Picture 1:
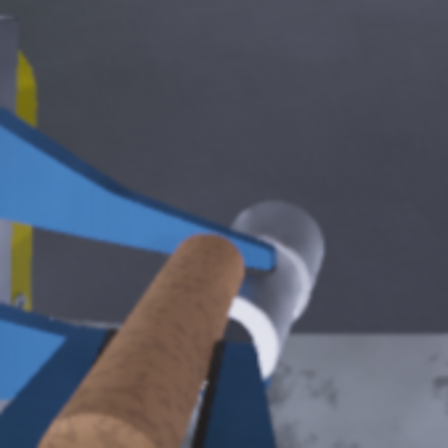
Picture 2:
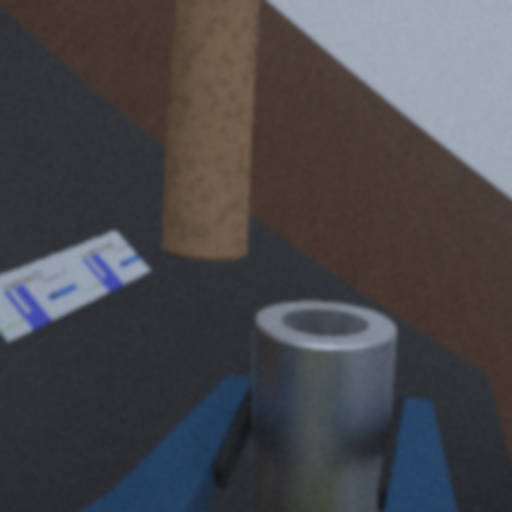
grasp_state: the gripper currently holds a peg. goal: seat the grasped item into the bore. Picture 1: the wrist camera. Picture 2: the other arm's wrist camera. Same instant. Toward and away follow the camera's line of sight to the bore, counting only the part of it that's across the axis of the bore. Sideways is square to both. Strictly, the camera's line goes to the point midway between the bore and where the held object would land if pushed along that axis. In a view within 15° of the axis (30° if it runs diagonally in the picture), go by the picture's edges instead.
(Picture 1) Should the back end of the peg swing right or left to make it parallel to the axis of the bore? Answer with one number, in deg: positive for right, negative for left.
-3
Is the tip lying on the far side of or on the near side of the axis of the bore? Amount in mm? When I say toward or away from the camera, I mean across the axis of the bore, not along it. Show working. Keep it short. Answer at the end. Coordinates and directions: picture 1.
Picture 1: tip at (208, 266), bore at (221, 345)
Picture 2: tip at (204, 254), bore at (325, 322)
Let g be the gap along the axis, d the offset away from picture 1's camera, and s the offset to the right in picture 1
s ≈ -9.0 mm
In picture 1 it looks -10.8 mm out along the axis: 0.4 g + 0.91 d + 0.06 s = -10.8
In picture 2 it looks 8.0 mm out along the axis: 0.95 g - 0.19 d + 0.26 s = 8.0
Solving: g = 7.9 mm, d = -14.8 mm
Answer: Near side, 14.8 mm
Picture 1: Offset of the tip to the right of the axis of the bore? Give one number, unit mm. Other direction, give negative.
-9.0
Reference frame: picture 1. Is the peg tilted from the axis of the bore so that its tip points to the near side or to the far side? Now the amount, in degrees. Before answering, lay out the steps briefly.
Tip at (208, 266)
50 mm back along its center line: (155, 368)
If it were straight, that would be at (123, 377)
The difference has a component of 23.9 px to the near side
At about 7.24 px/mm, that's 23.9 / 7.24 = 3.3 mm
Its back end leans asin(3.3 / 50) = 4° that way, so its tip points to the far side
Answer: Far side, 4°
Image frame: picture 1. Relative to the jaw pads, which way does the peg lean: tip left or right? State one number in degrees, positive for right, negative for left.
0
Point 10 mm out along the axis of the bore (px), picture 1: (210, 365)
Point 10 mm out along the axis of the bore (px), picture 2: (328, 254)
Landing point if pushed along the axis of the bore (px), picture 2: (202, 307)
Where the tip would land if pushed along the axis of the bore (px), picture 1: (217, 253)
